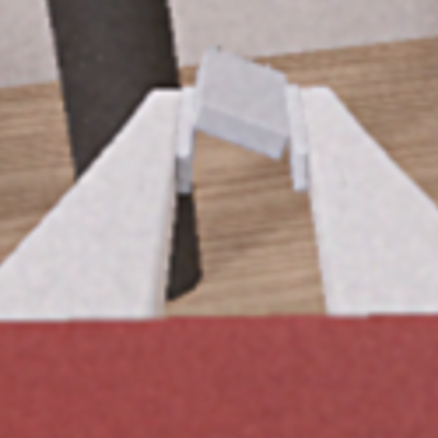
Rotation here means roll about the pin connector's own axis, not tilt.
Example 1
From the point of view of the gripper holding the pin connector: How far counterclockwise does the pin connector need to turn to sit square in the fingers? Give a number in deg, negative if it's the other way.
22
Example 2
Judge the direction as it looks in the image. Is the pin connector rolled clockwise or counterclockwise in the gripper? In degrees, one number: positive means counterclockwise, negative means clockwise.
-22
